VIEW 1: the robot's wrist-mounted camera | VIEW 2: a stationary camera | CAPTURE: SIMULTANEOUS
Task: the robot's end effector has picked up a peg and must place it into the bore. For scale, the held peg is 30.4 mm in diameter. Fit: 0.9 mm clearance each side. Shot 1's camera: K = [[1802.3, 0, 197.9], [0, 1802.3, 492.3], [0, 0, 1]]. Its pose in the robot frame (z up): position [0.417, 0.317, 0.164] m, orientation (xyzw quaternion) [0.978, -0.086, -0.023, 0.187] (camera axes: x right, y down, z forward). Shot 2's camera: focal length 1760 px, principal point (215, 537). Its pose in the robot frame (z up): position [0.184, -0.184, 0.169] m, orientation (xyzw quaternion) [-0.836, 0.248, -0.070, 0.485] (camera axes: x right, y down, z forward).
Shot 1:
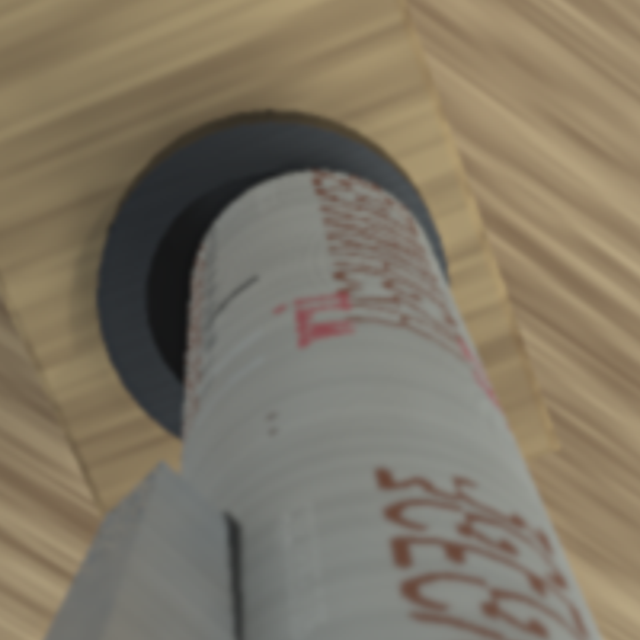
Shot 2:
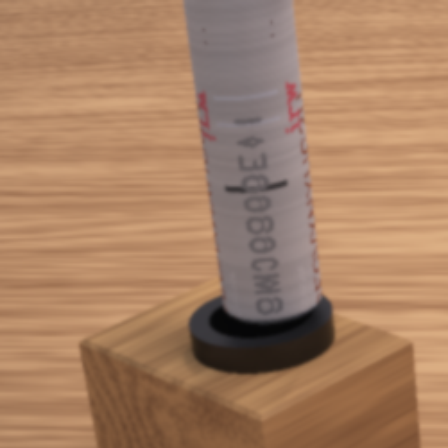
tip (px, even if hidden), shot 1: (314, 289)
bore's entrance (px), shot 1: (272, 299)
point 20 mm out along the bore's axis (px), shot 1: (276, 346)
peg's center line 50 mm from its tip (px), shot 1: (337, 423)
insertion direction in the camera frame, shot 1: [0.01, -0.37, 0.93]
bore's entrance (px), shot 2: (260, 315)
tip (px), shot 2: (273, 304)
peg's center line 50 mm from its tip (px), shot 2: (255, 148)
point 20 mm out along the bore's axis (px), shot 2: (253, 254)
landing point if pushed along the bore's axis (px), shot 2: (273, 309)
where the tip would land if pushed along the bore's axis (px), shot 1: (313, 285)

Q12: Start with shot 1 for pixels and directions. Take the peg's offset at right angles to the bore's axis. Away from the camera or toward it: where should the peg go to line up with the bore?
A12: Away from it

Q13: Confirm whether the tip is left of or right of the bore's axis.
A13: right

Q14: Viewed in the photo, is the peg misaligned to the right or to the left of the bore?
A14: Right

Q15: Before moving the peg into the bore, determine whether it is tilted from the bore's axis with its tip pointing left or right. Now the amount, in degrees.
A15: 0 degrees
